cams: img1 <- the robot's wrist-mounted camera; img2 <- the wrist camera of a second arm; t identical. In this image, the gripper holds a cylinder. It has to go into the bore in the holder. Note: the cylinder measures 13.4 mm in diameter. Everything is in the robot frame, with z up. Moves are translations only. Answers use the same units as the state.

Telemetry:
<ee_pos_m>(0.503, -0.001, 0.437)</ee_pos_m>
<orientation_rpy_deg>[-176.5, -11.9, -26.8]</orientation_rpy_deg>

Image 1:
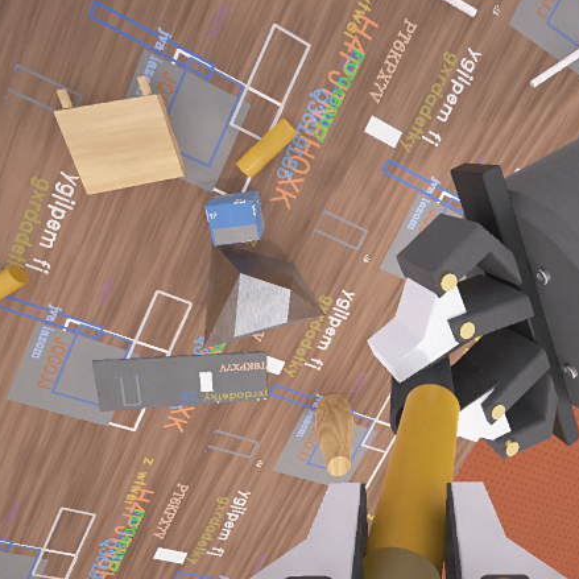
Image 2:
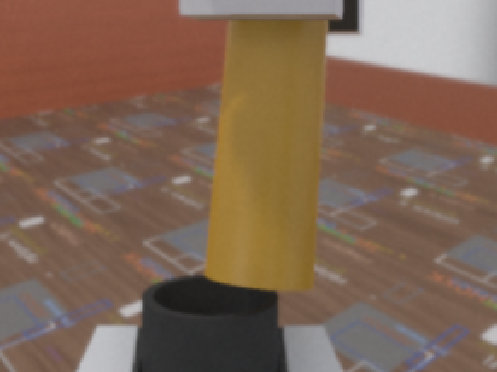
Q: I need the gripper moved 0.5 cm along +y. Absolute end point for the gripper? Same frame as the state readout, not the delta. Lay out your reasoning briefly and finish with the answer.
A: Now at (0.503, -0.001, 0.437)
Move by (0.000, 0.005, 0.000)
x: 0.503 + 0.000 = 0.503
y: -0.001 + 0.005 = 0.004
z: 0.437 + 0.000 = 0.437
Answer: (0.503, 0.004, 0.437)

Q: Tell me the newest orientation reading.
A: [-176.5, -11.9, -26.8]
